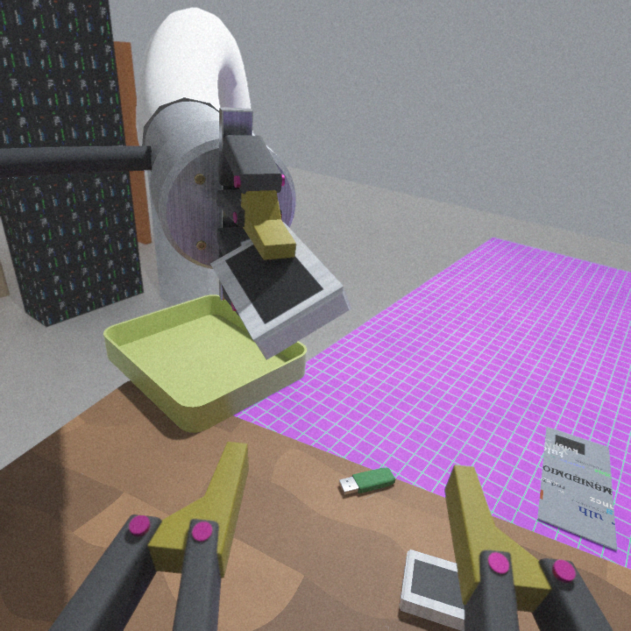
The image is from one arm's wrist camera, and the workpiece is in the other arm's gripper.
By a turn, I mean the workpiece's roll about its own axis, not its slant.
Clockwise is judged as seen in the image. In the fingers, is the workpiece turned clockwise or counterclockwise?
counterclockwise
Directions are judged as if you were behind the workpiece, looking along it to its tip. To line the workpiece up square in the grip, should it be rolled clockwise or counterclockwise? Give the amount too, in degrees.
27° counterclockwise
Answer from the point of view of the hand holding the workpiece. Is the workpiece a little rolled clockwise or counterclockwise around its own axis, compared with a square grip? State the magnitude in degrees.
27° clockwise
